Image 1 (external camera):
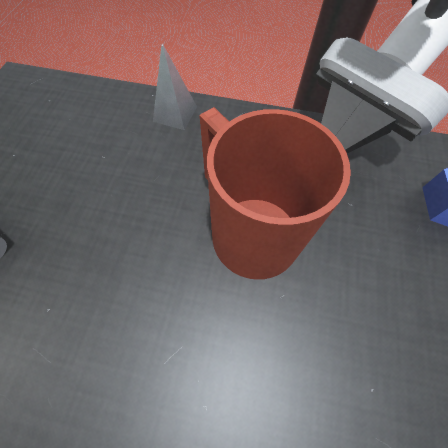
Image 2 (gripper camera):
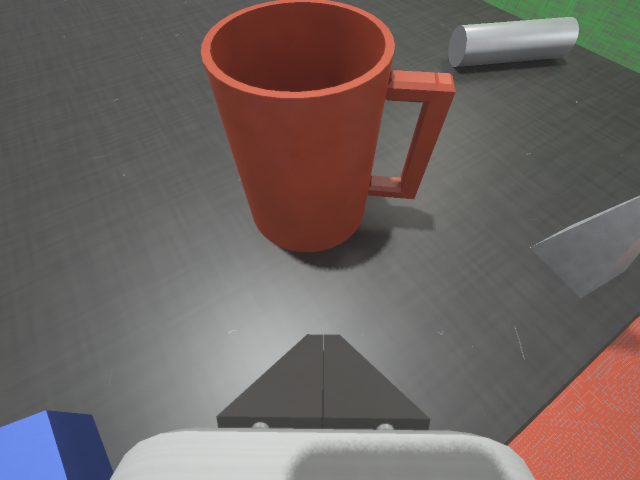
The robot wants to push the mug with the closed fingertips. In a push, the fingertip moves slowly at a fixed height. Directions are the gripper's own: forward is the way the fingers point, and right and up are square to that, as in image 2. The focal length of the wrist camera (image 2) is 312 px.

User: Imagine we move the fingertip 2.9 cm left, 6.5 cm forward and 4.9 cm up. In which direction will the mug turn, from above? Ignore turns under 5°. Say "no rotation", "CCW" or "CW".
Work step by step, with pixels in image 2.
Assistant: The push goes from (323, 344) to (276, 207).
In image 2, it goes mostly up.
The center of mass is at (316, 153). Projected to the push's height, it's at (317, 189).
The push's line passes left of the center of mass.
Pushing up, left of the center of mass, turns it clockwise.
Answer: CW

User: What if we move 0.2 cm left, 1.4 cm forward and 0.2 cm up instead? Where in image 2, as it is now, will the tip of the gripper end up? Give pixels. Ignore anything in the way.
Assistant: (318, 322)

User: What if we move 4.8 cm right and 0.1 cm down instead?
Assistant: (425, 346)
